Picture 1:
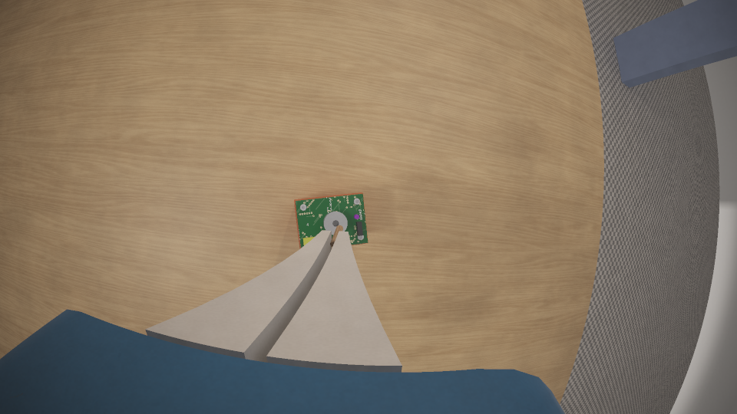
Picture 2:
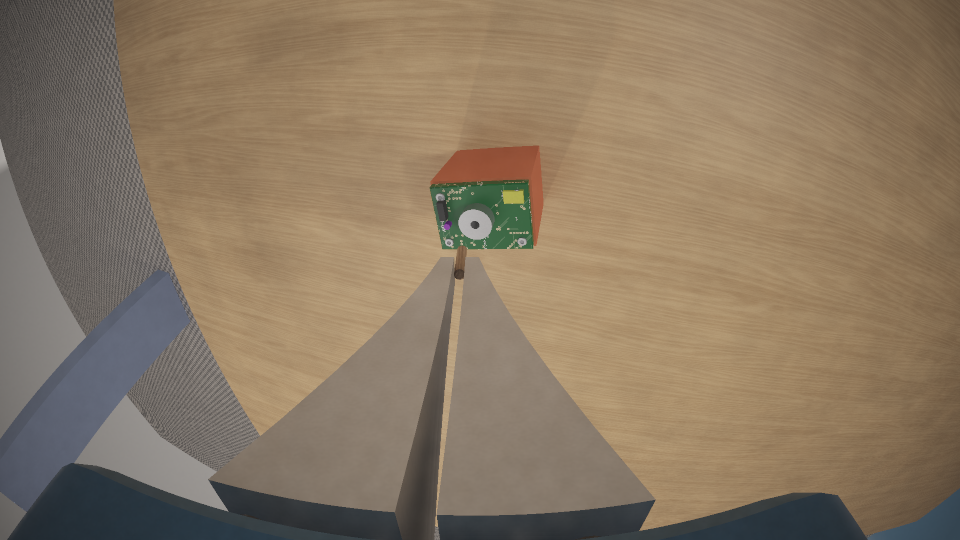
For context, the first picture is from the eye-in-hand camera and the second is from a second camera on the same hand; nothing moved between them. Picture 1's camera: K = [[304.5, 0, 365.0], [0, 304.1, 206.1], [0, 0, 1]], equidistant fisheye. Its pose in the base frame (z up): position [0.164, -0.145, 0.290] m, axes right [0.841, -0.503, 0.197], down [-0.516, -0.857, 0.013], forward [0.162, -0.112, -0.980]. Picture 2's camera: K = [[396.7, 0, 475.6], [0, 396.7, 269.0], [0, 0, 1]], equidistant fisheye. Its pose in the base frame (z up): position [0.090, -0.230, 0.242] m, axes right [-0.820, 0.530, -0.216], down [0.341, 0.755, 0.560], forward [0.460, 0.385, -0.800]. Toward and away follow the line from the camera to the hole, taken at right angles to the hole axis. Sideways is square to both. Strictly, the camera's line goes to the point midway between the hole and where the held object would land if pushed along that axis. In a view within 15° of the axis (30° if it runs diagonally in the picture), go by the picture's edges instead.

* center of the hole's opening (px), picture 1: (335, 223)
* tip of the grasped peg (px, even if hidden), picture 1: (339, 228)
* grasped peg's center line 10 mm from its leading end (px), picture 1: (338, 233)
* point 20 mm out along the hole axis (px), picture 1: (338, 225)
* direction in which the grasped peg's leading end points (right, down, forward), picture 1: [0.03, -0.23, 0.97]
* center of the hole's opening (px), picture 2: (475, 224)
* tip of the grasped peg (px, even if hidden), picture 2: (462, 249)
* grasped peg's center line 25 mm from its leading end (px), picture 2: (460, 270)
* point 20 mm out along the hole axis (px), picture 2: (465, 244)
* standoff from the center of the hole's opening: 26 mm
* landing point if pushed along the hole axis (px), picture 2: (474, 222)
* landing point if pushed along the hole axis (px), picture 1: (335, 225)

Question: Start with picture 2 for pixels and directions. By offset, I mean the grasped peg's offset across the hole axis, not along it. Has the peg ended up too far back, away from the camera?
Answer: No

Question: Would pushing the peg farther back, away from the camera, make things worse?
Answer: No

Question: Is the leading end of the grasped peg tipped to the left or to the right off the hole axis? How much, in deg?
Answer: left, 6 deg

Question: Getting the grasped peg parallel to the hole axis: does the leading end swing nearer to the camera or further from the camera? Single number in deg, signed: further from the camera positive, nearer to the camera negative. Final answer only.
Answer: -17

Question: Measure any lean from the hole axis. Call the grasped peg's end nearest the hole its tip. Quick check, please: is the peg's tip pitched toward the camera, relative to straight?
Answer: No
